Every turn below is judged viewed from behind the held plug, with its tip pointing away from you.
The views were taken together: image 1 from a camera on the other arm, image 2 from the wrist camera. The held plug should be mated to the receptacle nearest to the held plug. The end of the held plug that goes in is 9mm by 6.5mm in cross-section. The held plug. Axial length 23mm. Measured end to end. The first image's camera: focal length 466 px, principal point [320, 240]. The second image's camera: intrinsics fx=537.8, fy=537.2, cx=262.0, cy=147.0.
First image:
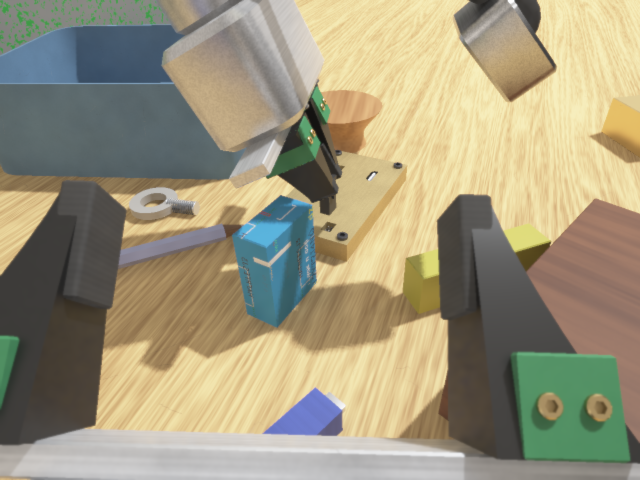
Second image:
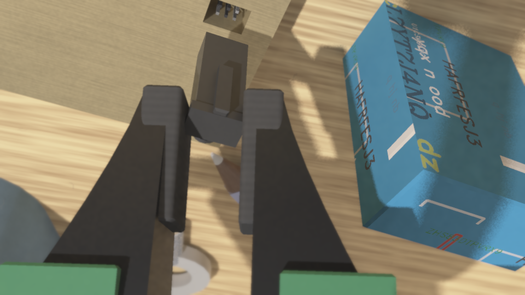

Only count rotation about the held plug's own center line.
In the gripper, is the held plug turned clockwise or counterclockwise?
Clockwise
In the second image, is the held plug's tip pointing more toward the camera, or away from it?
Away
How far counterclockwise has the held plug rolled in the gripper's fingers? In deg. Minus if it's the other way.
-19
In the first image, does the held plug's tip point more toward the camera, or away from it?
Away
